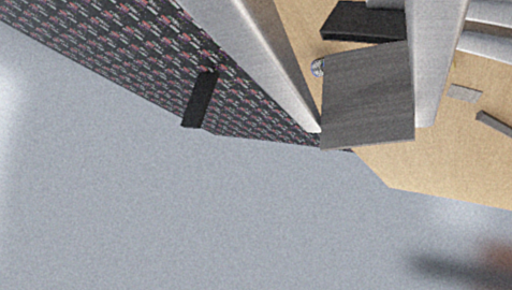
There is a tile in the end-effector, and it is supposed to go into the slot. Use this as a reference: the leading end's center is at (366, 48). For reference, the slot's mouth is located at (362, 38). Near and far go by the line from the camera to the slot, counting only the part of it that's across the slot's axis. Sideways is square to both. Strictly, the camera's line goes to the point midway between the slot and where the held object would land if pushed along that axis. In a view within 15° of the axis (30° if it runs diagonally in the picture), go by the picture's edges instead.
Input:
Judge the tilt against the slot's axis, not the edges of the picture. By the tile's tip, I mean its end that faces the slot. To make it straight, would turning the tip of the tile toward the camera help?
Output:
No
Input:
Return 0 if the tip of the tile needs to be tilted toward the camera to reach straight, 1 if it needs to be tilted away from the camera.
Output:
1
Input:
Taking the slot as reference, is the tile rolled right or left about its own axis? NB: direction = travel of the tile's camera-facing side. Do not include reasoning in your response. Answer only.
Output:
left
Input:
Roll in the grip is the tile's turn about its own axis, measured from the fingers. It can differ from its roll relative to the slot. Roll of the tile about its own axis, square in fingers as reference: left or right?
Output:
left
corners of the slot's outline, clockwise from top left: (321, 32), (406, 39), (407, 46), (323, 39)
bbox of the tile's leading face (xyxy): [324, 39, 412, 58]
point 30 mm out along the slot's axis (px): (336, 92)
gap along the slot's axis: 5 mm
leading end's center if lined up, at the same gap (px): (358, 46)
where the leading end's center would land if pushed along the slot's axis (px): (370, 40)
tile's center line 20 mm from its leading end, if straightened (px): (349, 84)
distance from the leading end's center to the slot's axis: 3 mm
